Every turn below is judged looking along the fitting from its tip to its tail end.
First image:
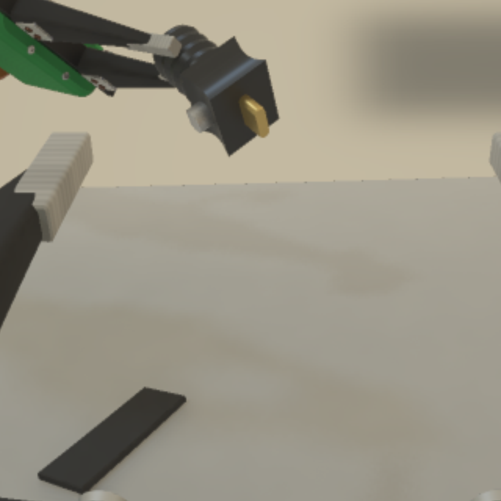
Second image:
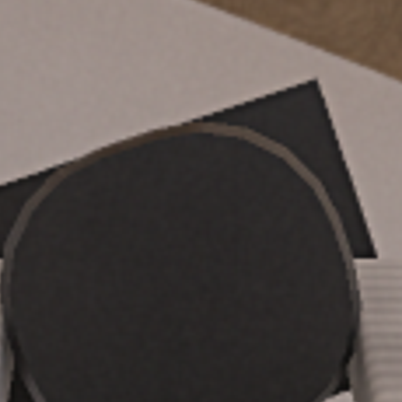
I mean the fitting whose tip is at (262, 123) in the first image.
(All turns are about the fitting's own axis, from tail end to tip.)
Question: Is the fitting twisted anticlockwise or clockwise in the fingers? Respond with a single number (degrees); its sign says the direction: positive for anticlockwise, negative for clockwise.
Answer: -18.8
